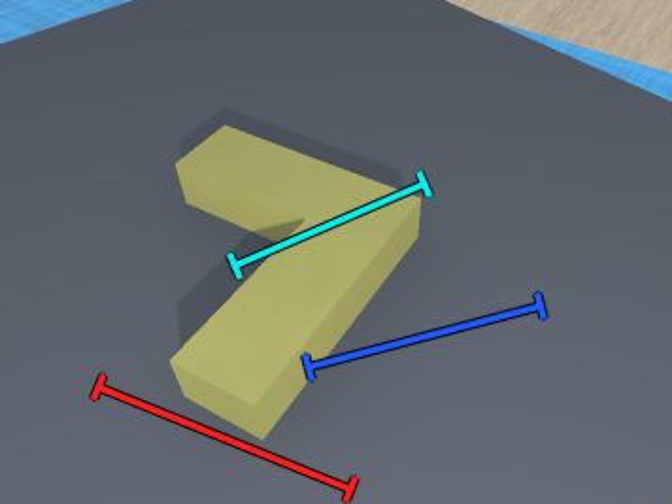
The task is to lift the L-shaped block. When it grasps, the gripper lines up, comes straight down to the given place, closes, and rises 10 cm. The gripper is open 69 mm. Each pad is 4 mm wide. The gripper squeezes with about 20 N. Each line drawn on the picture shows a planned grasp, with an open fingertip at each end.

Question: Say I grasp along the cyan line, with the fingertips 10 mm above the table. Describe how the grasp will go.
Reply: It's held firmly, and lifts cleanly.
